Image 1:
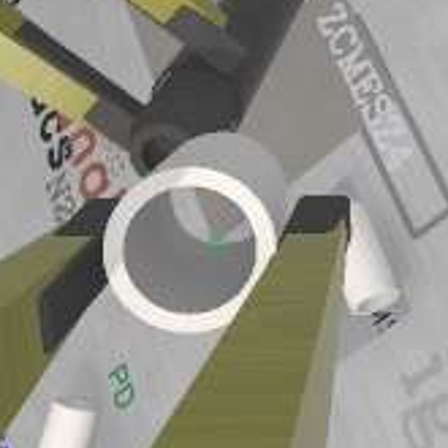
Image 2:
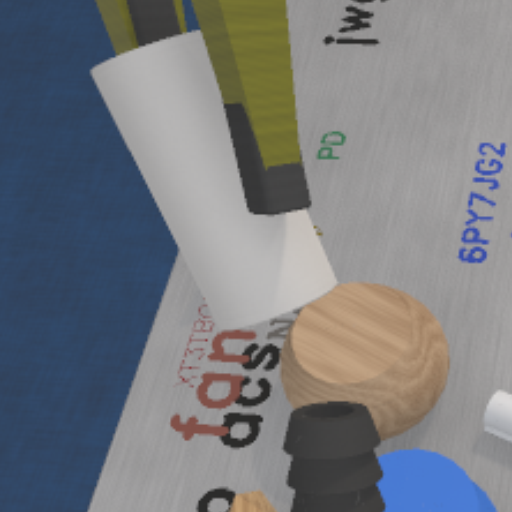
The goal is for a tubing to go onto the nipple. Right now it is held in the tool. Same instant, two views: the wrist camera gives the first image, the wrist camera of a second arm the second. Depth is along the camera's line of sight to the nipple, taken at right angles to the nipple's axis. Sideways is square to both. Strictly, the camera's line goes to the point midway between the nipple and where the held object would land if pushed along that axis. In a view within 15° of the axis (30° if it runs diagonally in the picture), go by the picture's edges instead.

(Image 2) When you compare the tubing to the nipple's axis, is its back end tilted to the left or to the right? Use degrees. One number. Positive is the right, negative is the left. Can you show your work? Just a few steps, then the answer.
Leading end at [279, 305]
30 mm back along its center line: [201, 139]
If it were straight, that would be at [261, 129]
The difference has a component of 60.7 px to the left
At about 6.25 px/mm, that's 60.7 / 6.25 = 9.7 mm
Its back end leans asin(9.7 / 30) = 19° that way, so its leading end points to the right
So: -19
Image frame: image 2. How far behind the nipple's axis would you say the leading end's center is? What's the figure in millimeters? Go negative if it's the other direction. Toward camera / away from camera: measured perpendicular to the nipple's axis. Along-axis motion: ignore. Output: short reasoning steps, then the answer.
Image 2: leading end at [279, 305], nipple at [329, 411]
Image 1: leading end at [222, 195], nipple at [164, 156]
Let g be the gap along the axis, d the offset away from image 2's camera, and s the offset to the right in image 2
s ≈ -6.9 mm
In image 2 it looks 19.6 mm out along the axis: 0.96 g + 0.26 d + 0.01 s = 19.6
In image 1 it looks 12.0 mm across the axis (right is positive): 0.99 d + 0.13 s = 12.0
Solving: g = 17.0 mm, d = 13.0 mm
So: 13.0
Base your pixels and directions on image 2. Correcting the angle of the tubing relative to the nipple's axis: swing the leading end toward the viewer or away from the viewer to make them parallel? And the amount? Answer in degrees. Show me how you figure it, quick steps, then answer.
If it were straight, the tubing would be seen about 81° from end-on
It's seen about 81° from end-on
Its back end leans 81 - 81 = 0°
So: 0°
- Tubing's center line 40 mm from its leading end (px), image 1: [194, 243]
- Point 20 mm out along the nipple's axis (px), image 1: [132, 205]
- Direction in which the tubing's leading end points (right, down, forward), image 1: [-0.14, -0.09, 0.99]
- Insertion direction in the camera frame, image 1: [-0.01, -0.38, 0.93]
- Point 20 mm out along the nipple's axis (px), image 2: [320, 297]
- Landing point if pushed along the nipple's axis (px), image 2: [288, 395]
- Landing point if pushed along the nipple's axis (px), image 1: [241, 155]
